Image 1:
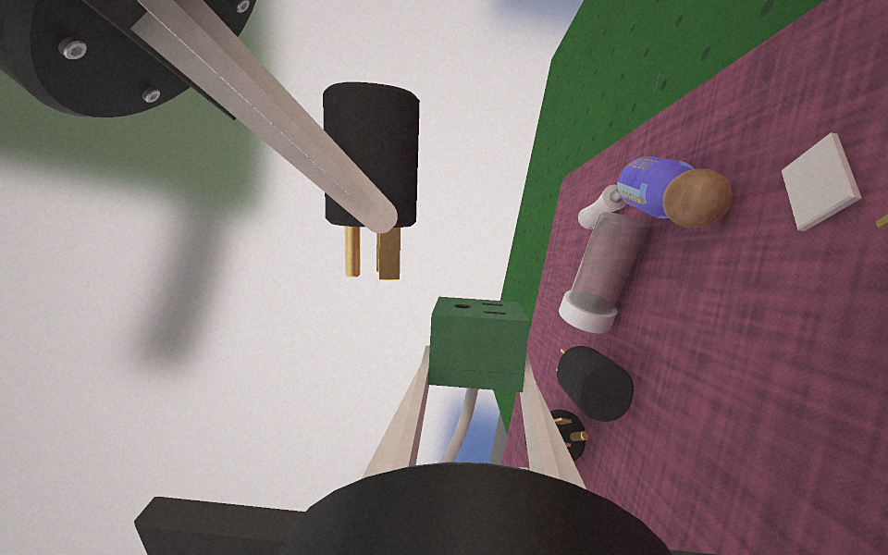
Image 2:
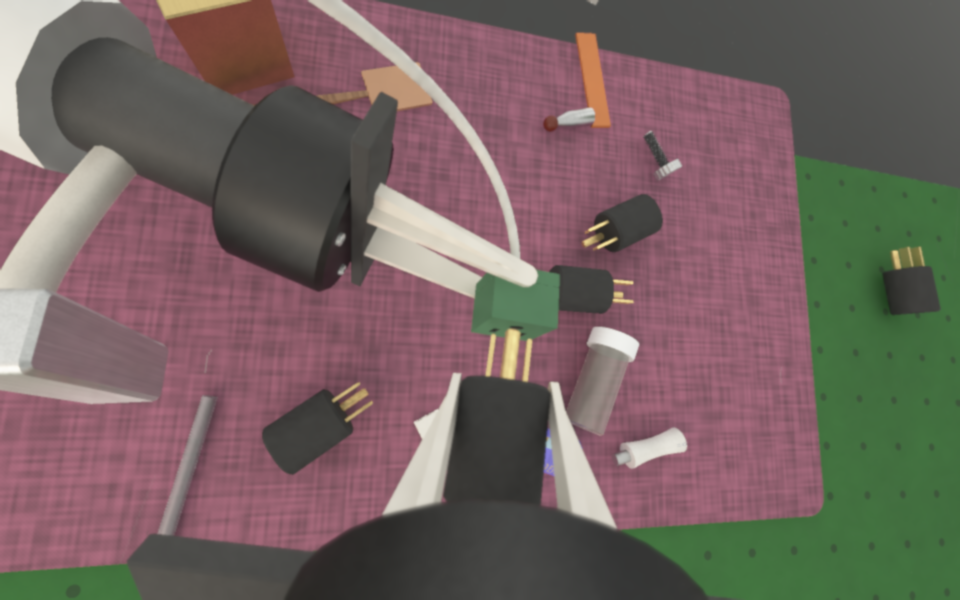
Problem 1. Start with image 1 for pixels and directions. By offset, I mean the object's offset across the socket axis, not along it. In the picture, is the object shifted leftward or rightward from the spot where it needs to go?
It's shifted leftward.

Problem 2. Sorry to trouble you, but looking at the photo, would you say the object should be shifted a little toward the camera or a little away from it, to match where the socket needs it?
away

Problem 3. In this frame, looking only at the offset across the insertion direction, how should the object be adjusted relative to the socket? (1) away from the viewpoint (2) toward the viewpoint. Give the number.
1

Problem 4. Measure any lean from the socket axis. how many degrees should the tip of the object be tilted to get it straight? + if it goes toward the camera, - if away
+3°

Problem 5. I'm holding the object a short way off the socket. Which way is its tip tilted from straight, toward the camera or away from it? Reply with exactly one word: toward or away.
away
